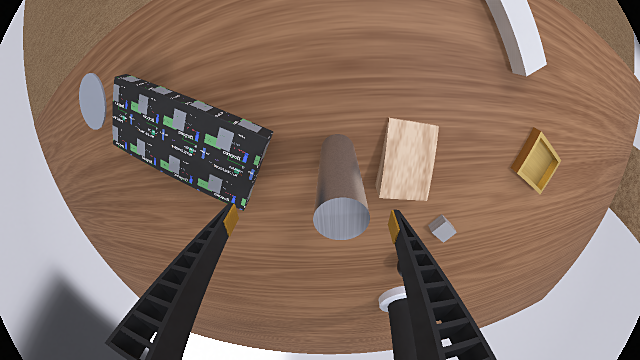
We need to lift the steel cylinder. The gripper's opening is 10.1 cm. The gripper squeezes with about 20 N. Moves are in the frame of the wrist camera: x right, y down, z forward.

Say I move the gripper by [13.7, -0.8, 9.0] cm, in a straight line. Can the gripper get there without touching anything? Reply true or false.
false

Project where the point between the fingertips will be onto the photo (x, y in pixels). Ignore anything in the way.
[433, 192]

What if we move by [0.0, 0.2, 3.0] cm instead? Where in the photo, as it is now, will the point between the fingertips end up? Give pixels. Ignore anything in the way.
[312, 211]

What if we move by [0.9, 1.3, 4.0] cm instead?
[324, 222]

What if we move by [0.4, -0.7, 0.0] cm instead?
[317, 205]

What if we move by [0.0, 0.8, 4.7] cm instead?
[313, 215]
